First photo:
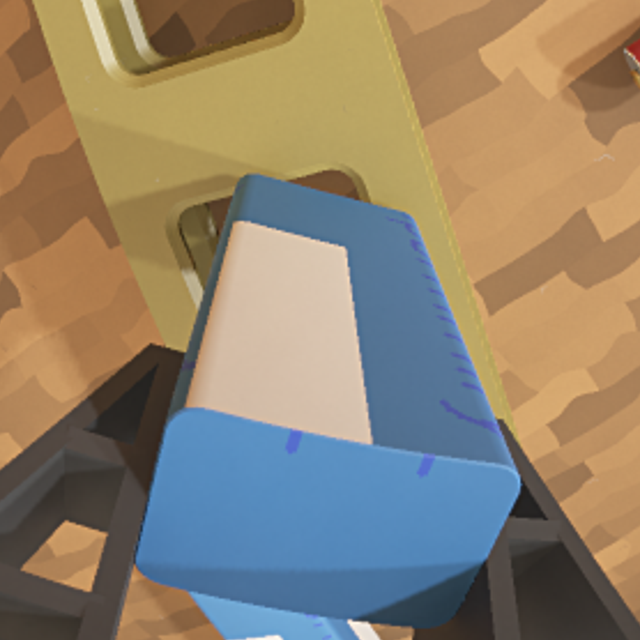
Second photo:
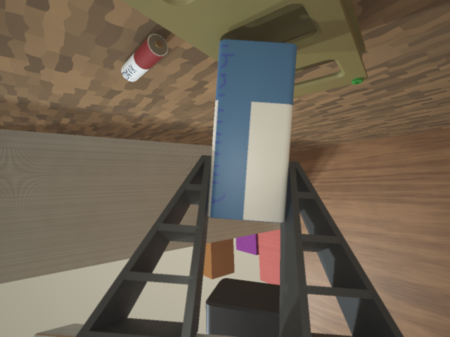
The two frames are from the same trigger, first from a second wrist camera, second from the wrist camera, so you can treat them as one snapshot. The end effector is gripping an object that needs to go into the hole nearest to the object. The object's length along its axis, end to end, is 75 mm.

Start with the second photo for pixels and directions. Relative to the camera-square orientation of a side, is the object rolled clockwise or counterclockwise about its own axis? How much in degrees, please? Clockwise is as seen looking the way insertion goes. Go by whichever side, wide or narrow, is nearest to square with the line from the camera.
4.1° clockwise
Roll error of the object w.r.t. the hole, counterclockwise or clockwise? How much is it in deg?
34.0° clockwise
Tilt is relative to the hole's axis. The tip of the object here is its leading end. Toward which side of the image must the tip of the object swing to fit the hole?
Left
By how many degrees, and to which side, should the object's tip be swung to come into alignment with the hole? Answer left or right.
6.7 degrees, left
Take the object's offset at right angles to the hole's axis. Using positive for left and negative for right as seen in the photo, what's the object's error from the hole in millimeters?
+6.8 mm
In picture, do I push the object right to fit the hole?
Yes
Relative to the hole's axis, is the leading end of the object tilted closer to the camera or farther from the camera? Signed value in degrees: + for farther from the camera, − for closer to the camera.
-3.2
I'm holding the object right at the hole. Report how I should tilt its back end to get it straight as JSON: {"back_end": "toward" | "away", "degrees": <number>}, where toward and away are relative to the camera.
{"back_end": "toward", "degrees": 3.2}
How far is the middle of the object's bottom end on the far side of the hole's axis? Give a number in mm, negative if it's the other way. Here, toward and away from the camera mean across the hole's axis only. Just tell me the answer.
+3.6
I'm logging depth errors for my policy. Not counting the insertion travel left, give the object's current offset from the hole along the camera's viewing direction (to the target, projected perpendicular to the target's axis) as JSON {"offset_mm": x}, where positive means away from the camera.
{"offset_mm": 3.6}
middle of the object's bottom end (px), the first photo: [313, 253]
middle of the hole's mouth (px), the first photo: [278, 255]
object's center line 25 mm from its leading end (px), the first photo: [315, 314]
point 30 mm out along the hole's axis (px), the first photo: [248, 333]
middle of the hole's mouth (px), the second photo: [270, 37]
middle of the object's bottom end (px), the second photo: [256, 53]
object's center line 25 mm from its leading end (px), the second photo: [252, 107]
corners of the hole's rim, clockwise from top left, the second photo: [220, 38], [300, 3], [319, 37], [249, 61]
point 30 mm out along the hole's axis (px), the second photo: [273, 103]
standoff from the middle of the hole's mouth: 4.6 mm
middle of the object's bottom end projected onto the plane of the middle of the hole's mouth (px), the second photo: [255, 44]
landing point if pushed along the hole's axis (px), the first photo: [316, 243]
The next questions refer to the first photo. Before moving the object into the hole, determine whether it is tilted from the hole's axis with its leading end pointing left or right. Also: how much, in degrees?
6.0° left
